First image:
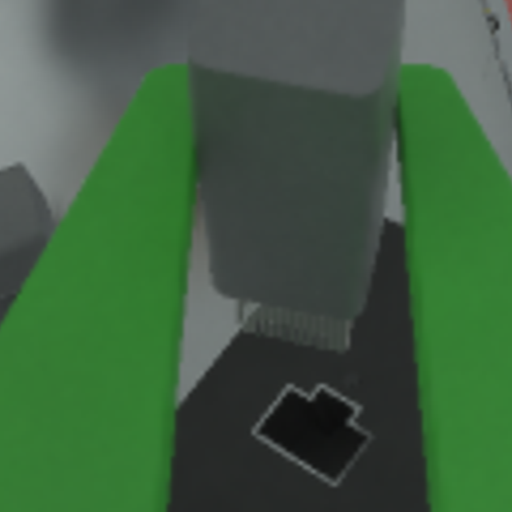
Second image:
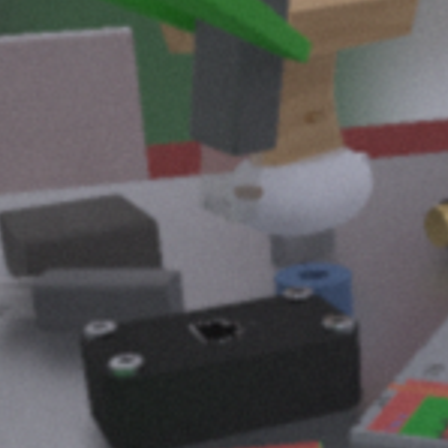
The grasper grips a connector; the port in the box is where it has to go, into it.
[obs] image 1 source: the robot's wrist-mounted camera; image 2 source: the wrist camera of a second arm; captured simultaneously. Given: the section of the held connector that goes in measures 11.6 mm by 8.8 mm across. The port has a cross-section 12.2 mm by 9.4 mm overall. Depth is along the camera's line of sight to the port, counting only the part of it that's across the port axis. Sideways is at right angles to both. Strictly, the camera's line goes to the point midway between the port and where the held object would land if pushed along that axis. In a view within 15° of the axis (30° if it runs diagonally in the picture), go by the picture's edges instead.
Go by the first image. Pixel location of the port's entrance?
[311, 434]
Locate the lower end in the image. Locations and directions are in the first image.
[298, 315]
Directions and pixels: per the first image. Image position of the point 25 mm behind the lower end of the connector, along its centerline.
[298, 201]
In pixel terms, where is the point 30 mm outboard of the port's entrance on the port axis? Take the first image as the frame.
[263, 344]
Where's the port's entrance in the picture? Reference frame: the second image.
[214, 331]
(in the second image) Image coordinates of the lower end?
[227, 212]
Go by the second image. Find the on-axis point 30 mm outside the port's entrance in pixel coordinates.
[201, 198]
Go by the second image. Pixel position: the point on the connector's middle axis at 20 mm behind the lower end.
[234, 119]
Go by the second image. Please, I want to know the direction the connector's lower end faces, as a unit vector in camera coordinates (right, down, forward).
[-0.11, 0.86, 0.50]
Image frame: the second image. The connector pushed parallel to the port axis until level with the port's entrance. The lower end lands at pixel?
[237, 326]
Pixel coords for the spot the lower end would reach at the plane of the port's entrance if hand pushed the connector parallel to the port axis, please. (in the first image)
[335, 396]
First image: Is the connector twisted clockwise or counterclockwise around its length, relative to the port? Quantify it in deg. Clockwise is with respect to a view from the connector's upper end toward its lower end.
24° counterclockwise
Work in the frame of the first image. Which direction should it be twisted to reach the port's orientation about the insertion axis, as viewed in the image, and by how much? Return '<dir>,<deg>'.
clockwise,24
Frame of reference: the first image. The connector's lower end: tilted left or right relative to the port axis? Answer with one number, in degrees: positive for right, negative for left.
-10
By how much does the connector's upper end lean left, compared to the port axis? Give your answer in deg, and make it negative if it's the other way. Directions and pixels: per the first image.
-10
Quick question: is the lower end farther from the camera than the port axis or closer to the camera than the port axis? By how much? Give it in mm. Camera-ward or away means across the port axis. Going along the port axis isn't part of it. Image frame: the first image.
3.3 mm farther
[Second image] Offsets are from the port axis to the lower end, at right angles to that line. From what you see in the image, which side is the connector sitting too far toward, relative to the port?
The right
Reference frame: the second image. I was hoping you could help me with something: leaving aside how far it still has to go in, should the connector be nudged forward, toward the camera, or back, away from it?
forward
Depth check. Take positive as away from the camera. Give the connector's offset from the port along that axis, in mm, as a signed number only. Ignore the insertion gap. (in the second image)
+2.2
